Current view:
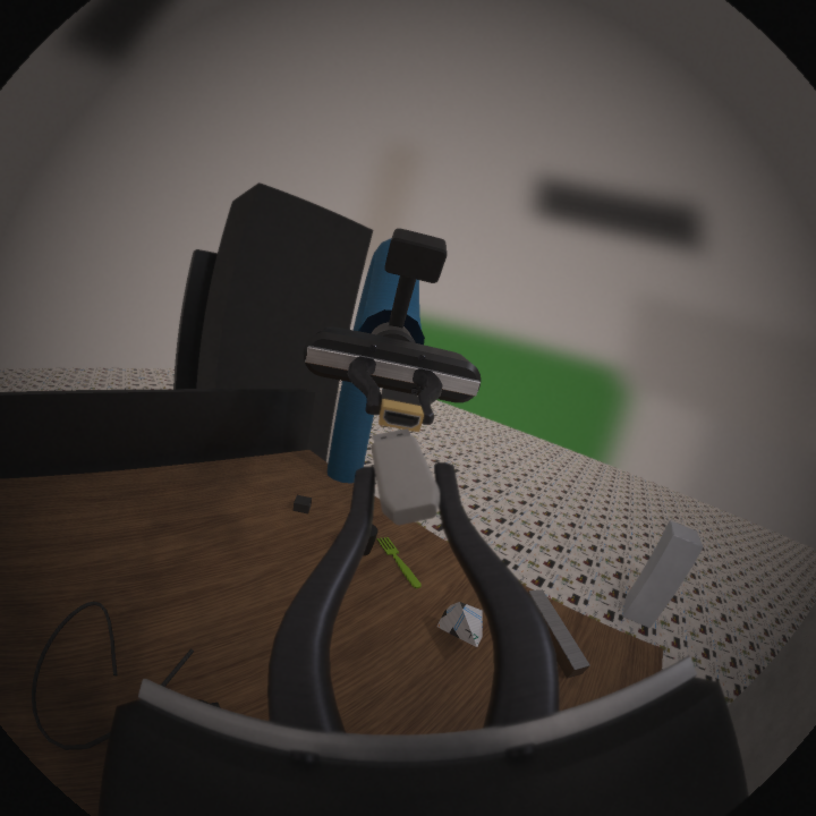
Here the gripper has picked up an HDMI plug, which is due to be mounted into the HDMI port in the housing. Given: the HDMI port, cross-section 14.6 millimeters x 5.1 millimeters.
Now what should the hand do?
Tilt the HDMI plug's tail end 6° to the left, pivoting on its tip. Twist it 20° clockwise, as seen from its tail end. Shift the HDMI plug 5 mm to the right and 2 mm nearer to the camera. Then guide it straight in.

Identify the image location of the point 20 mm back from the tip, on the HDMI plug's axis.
(398, 462)

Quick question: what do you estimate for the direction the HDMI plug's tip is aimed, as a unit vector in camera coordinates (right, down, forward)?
[-0.18, -0.36, 0.91]

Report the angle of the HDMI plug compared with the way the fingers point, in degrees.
14

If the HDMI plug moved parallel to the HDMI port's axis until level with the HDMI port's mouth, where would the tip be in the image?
(390, 425)

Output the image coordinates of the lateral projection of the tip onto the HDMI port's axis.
(402, 430)
